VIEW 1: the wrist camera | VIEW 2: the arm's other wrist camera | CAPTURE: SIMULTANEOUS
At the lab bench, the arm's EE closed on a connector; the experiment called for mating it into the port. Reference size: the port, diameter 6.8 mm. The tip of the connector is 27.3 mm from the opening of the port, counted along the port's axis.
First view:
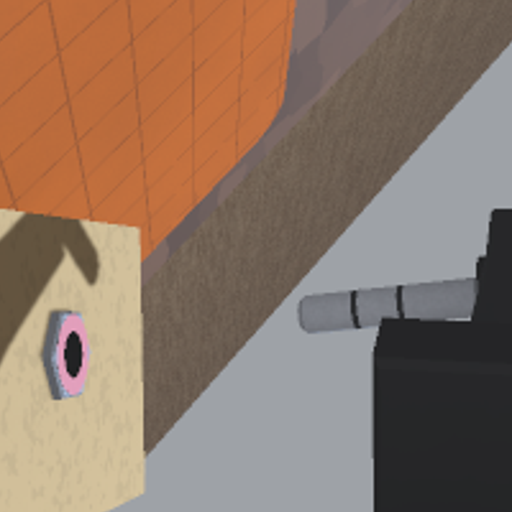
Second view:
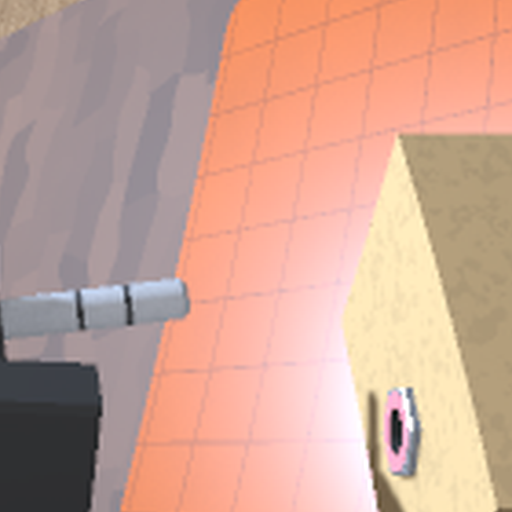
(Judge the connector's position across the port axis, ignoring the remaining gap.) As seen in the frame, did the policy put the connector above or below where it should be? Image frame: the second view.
Above
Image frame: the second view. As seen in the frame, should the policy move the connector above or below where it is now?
Below
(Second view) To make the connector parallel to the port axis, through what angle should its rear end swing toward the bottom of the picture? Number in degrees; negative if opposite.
-5
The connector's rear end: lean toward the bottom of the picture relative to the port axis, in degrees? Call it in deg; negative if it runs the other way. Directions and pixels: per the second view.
5
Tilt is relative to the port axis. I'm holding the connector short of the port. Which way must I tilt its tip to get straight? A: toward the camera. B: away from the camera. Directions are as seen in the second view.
B
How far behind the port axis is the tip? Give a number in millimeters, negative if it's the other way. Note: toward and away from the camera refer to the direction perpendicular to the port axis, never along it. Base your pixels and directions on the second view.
19
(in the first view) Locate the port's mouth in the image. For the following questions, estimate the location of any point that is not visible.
[73, 354]
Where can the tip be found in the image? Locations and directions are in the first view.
[301, 315]
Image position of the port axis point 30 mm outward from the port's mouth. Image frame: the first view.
[278, 351]
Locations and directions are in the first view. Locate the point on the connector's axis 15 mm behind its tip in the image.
[391, 306]
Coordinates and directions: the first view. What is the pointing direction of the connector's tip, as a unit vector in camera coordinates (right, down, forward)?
[-0.98, 0.11, 0.15]
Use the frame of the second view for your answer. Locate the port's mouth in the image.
[395, 431]
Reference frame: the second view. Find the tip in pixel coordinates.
[187, 298]
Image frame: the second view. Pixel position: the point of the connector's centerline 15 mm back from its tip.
[92, 309]
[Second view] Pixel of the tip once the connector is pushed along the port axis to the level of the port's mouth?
[356, 293]
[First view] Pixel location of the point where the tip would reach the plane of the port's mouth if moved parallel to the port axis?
[138, 318]
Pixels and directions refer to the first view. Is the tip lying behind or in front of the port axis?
behind
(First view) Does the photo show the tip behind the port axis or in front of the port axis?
behind
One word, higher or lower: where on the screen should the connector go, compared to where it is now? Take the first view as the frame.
lower
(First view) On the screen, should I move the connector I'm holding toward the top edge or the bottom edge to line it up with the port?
bottom
